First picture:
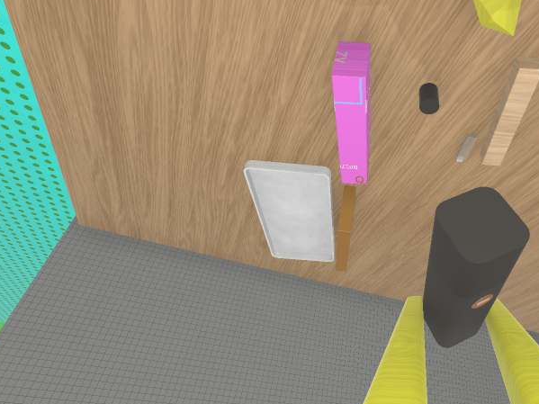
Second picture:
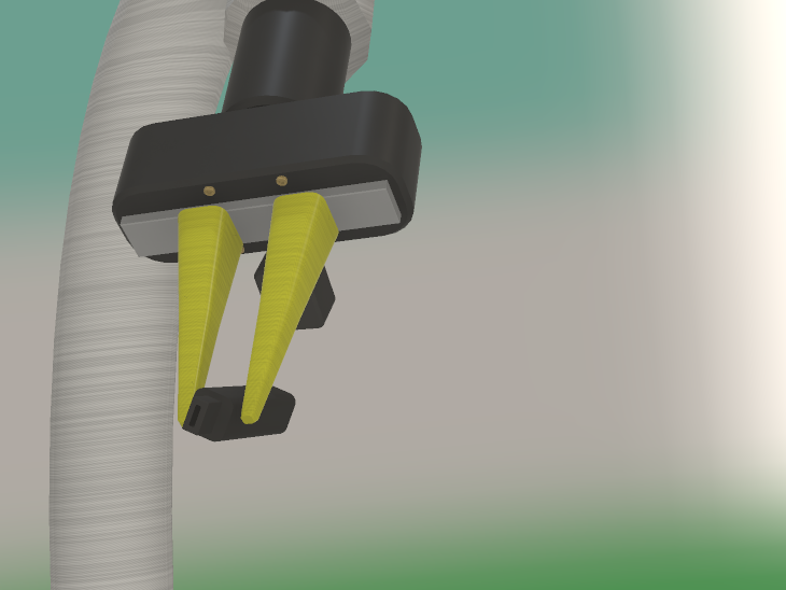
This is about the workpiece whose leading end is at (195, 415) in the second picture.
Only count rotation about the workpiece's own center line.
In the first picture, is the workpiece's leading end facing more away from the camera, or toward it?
away
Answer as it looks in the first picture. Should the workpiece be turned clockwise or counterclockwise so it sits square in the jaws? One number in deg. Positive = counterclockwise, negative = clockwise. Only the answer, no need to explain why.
-27
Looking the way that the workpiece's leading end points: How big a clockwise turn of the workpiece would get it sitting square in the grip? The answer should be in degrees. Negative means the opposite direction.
27
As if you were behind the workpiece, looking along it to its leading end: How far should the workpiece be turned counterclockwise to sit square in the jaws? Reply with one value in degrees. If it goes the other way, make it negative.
-27
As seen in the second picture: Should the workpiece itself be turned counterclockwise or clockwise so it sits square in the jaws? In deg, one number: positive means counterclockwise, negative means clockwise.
27
